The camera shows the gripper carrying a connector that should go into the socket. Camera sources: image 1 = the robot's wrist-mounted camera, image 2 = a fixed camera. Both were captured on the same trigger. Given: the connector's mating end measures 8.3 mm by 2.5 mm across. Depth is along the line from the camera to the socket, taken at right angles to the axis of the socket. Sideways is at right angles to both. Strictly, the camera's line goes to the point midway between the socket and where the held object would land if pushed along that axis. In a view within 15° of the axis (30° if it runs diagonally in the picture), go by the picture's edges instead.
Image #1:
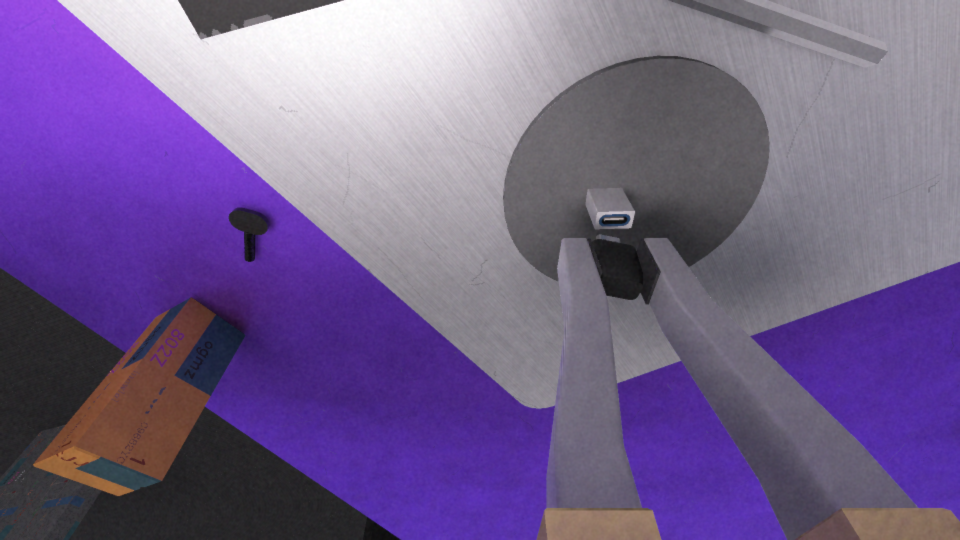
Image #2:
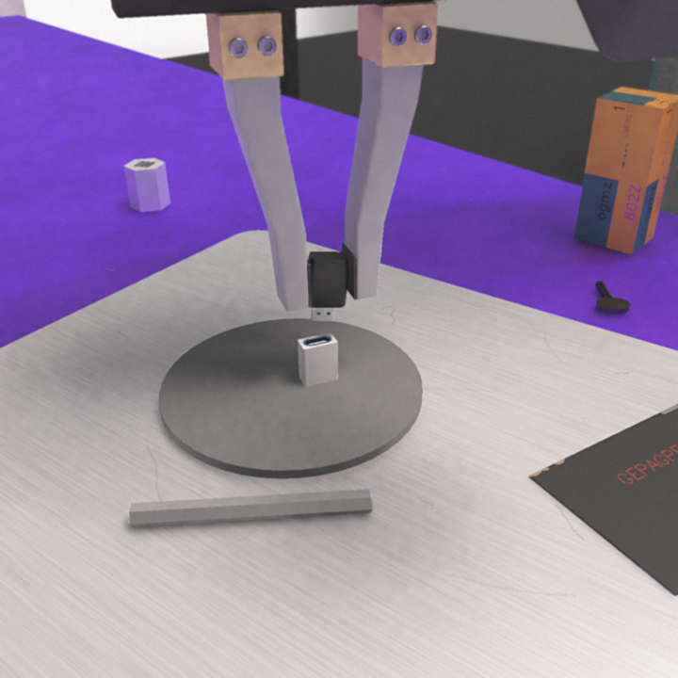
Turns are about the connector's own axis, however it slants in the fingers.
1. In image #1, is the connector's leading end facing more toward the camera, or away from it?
away
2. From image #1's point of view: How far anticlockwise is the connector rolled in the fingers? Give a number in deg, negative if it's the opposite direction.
-9
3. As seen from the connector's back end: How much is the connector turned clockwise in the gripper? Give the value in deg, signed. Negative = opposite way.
9
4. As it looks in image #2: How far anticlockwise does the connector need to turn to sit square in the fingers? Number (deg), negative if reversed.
9
